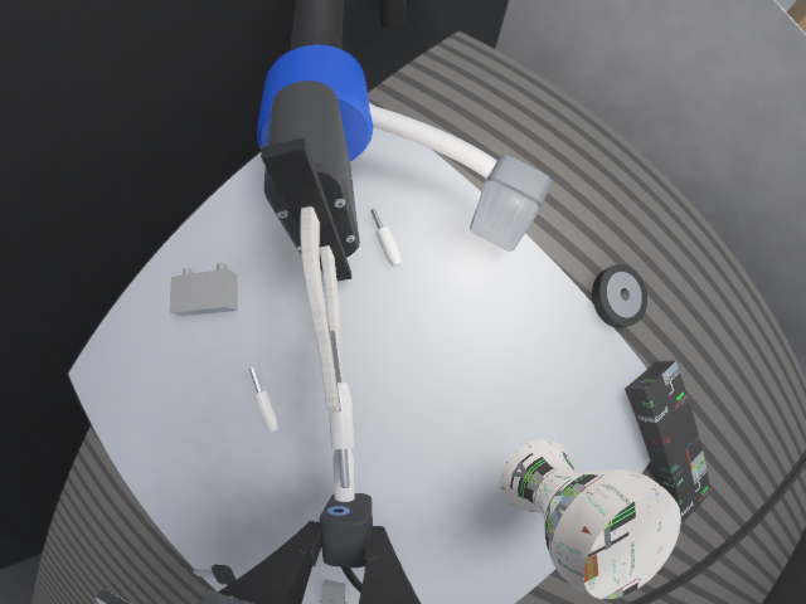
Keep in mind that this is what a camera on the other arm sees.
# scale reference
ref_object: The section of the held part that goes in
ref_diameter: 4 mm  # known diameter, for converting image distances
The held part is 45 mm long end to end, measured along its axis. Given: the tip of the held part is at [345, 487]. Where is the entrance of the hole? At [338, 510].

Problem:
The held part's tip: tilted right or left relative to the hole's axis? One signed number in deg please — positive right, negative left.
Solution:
2
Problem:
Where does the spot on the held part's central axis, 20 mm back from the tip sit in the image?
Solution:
[342, 442]
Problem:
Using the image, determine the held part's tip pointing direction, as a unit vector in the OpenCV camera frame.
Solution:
[0.05, 0.97, -0.25]
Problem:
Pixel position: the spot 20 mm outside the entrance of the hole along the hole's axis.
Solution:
[336, 468]
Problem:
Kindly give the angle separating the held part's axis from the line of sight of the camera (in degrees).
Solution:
72
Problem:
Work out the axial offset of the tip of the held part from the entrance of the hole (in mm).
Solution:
11.6
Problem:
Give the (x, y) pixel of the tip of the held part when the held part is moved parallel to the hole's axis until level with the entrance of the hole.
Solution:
[346, 511]
